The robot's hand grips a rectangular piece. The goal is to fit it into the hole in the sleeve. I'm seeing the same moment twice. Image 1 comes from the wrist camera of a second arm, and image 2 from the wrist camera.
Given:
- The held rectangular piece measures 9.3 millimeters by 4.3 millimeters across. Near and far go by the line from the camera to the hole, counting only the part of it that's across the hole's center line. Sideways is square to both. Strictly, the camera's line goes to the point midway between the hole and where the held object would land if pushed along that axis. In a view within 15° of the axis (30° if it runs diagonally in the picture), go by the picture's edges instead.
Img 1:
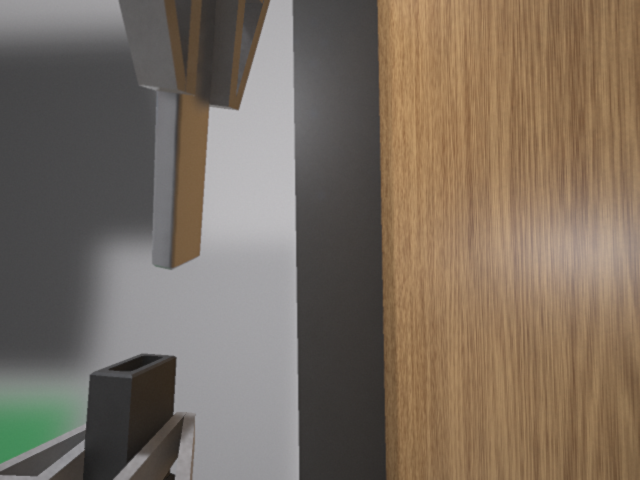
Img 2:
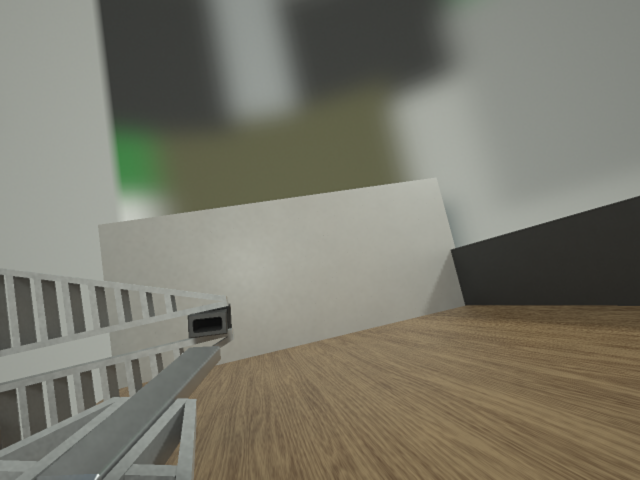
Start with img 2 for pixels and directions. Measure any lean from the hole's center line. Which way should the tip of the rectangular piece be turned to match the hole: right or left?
Left

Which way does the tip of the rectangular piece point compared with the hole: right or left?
Right

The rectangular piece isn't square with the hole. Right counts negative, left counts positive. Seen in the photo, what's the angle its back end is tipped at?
16°

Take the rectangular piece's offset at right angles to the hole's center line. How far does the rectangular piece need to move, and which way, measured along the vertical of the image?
6.6 mm toward the top

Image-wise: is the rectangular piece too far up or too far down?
Too far down

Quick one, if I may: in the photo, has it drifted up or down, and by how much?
Down, 6.6 mm

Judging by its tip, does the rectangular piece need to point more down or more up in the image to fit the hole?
down

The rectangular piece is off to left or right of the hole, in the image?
Right

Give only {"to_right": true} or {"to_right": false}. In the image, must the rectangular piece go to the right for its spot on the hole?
{"to_right": false}

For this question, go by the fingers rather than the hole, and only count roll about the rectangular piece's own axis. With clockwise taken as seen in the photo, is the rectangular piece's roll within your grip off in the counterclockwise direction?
Yes

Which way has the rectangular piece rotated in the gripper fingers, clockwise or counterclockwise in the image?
Counterclockwise
